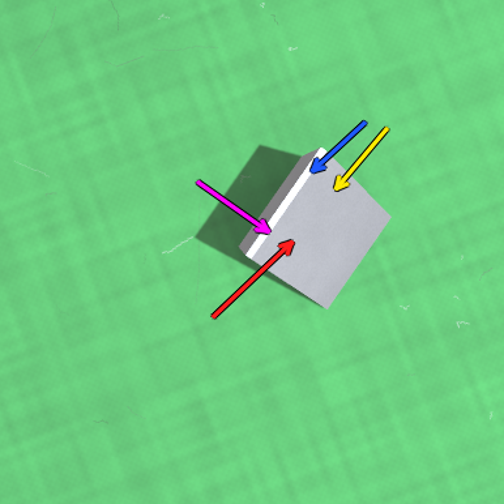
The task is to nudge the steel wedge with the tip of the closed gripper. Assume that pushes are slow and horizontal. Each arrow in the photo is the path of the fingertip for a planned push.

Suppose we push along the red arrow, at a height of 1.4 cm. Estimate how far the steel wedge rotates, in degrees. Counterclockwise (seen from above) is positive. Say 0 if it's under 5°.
0
